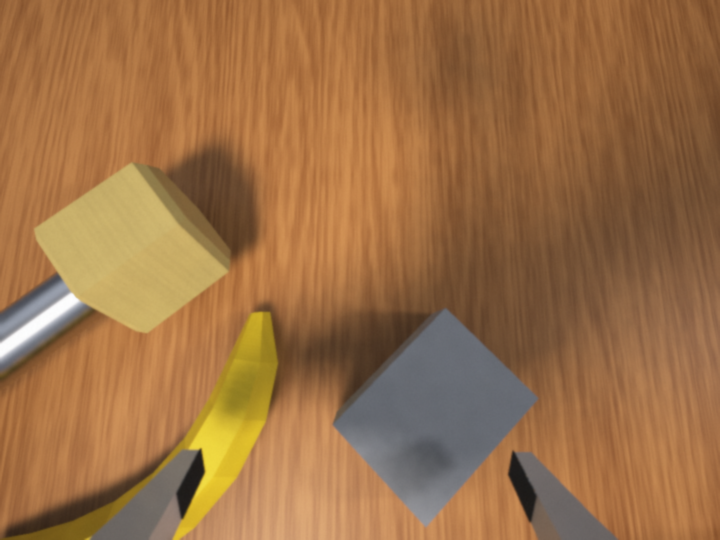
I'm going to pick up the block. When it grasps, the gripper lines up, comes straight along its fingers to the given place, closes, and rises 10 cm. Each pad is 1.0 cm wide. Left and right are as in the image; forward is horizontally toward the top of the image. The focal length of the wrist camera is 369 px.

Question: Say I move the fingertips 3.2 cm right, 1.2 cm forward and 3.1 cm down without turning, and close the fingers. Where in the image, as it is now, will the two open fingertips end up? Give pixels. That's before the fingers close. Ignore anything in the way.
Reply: (314, 405) and (554, 407)

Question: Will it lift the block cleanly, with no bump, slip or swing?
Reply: Yes.
